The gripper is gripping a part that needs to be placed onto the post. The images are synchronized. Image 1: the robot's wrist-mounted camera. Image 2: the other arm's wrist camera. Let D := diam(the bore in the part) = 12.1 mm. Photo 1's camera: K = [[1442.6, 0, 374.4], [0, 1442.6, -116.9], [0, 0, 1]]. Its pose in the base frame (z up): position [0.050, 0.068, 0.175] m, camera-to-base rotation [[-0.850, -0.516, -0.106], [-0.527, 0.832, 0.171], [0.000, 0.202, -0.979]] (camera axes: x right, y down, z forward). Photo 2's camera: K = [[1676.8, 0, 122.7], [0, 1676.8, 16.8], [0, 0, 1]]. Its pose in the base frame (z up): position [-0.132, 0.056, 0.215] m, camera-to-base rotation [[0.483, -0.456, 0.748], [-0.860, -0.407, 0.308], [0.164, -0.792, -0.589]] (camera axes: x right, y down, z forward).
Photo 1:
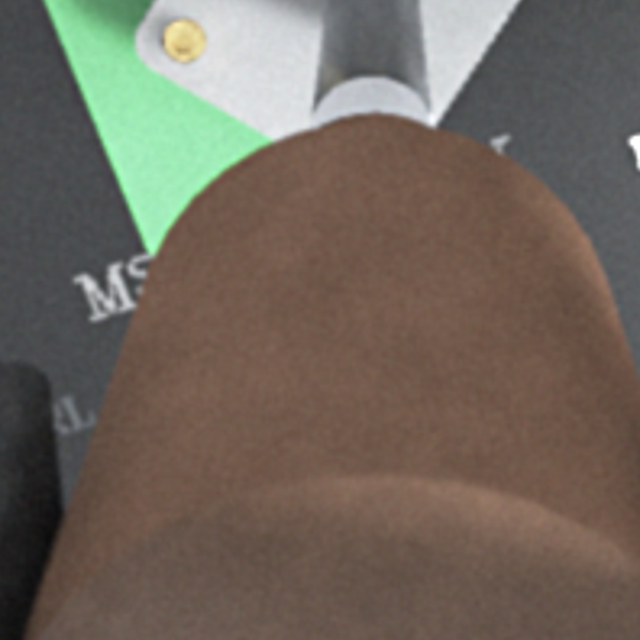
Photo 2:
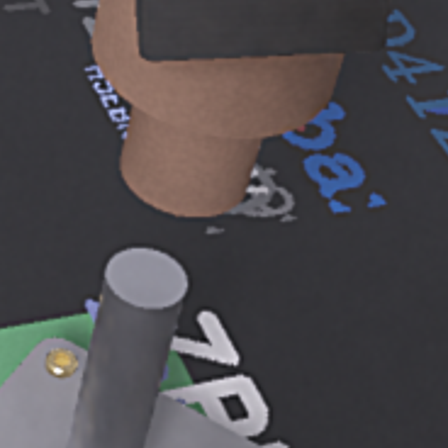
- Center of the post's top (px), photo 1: [371, 136]
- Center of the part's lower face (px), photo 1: [374, 215]
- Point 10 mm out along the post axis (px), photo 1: [371, 181]
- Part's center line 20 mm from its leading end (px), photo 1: [374, 352]
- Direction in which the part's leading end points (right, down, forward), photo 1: [0.00, -0.20, 0.98]
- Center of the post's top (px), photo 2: [146, 277]
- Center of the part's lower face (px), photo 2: [184, 172]
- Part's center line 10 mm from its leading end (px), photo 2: [198, 114]
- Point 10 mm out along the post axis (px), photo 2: [159, 225]
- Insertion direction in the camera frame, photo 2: [-0.16, 0.79, 0.59]
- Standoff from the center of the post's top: 19.9 mm
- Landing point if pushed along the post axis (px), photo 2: [157, 280]
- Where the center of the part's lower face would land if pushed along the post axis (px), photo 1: [374, 121]
